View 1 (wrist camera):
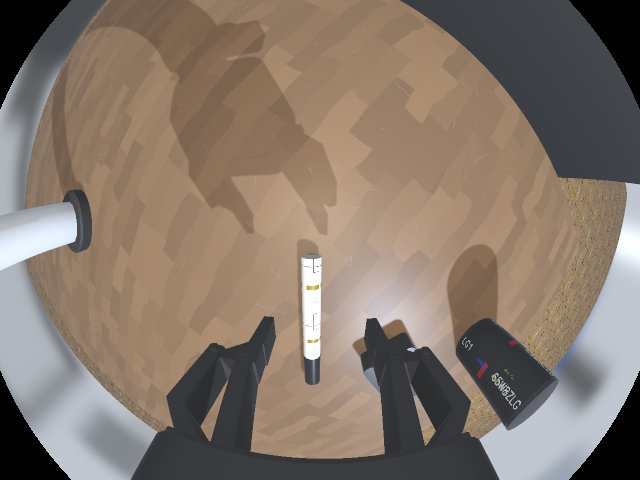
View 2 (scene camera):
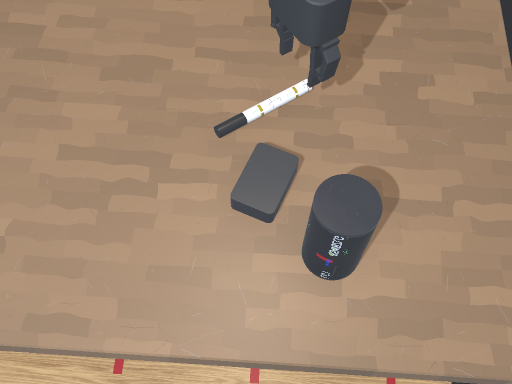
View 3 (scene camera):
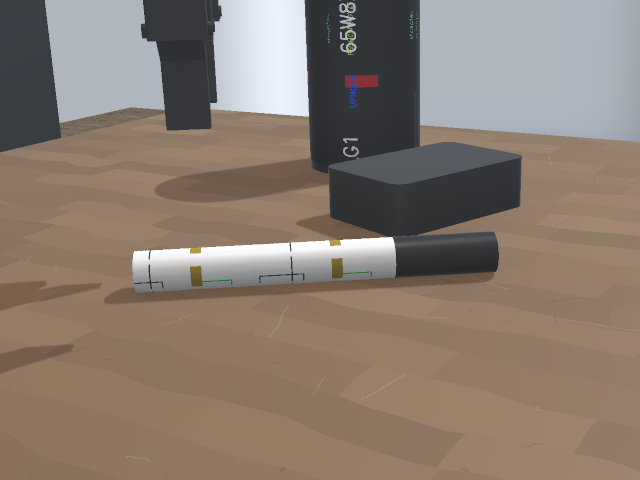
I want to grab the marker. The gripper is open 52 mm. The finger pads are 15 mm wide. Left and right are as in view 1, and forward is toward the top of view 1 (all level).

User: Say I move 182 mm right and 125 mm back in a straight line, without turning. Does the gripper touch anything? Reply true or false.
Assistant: true
